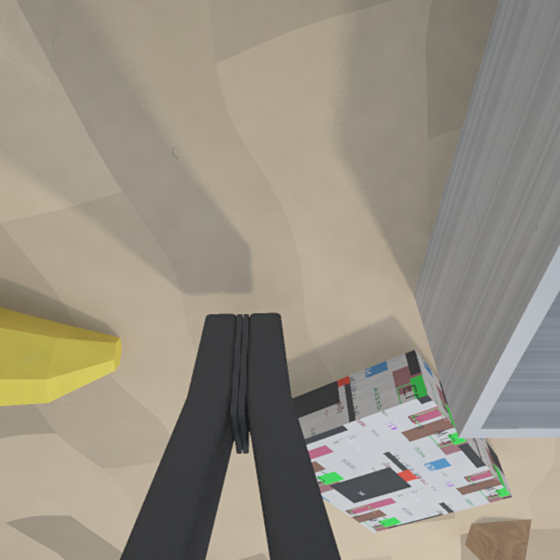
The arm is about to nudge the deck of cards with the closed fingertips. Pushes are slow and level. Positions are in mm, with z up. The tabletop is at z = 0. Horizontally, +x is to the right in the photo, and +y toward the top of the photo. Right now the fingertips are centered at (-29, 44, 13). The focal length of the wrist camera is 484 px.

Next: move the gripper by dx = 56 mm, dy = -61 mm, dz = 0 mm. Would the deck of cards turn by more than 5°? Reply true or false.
true

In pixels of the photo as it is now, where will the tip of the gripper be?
(401, 441)

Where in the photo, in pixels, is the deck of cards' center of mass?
(391, 455)

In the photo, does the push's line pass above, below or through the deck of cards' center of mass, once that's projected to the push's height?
Above it
